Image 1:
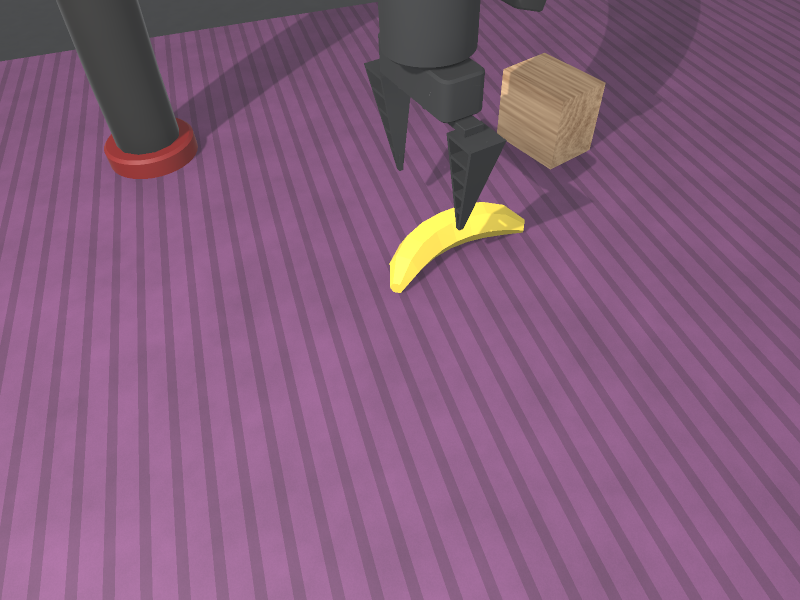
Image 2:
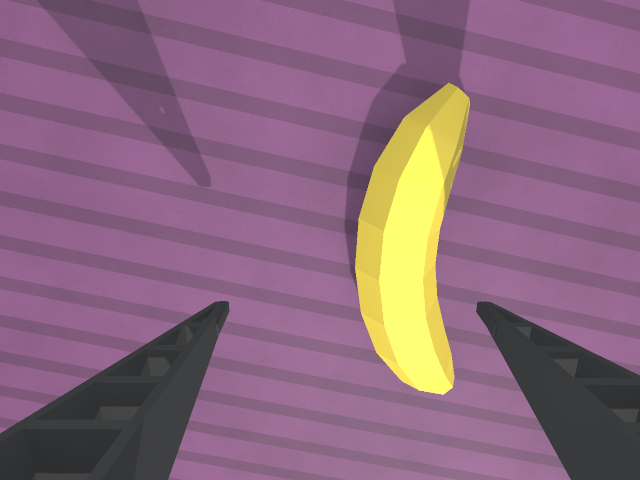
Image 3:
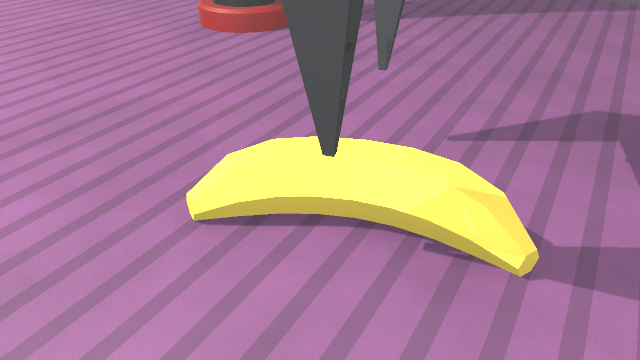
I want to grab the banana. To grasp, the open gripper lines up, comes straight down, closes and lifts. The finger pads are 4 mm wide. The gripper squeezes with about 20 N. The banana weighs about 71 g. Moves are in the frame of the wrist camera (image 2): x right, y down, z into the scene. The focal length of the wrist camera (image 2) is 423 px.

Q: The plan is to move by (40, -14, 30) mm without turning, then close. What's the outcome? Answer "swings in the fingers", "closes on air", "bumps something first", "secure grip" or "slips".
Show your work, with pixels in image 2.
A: Open fingertips: (336, 263) and (544, 263)
Their height above the table: 7 mm
Way in: clear.
The fingers overlap it by 22 mm from their tips.
Width at the pads: 33 mm
Once gripped, the pads press on it about 5° from head-on.
Weight: about 71 g
Center of mass: (408, 264), 10 mm horizontally from the middle of where it's gripped
The pads can hold that.
Answer: secure grip
